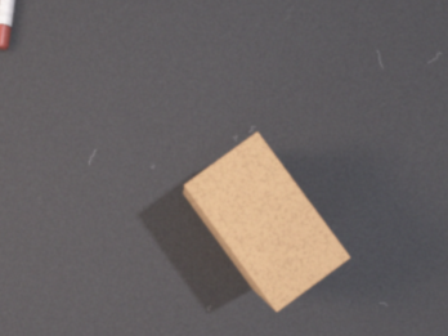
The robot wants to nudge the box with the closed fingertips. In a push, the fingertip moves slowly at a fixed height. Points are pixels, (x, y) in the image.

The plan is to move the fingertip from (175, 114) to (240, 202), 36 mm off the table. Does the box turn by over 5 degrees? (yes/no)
no
